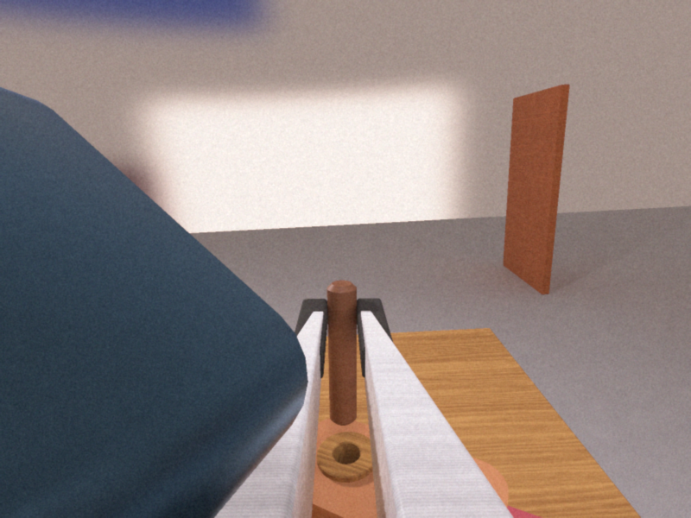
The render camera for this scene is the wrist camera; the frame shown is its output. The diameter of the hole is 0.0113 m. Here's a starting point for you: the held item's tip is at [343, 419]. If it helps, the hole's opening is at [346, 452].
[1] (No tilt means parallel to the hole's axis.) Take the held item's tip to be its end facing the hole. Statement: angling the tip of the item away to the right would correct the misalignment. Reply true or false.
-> true
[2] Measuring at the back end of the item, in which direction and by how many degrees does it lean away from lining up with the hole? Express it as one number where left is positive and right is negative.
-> -3°
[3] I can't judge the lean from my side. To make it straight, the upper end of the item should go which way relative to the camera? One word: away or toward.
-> toward
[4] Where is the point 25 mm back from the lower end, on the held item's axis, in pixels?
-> [342, 362]
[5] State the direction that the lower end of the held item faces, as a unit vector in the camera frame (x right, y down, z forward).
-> [0.01, 0.97, 0.25]
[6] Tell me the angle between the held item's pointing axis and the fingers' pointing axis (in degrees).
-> 90
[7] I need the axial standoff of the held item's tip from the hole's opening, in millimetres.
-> 15.5
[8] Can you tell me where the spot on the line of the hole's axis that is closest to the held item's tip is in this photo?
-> [344, 420]
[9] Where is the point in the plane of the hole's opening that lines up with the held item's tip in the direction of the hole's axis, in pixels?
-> [345, 451]
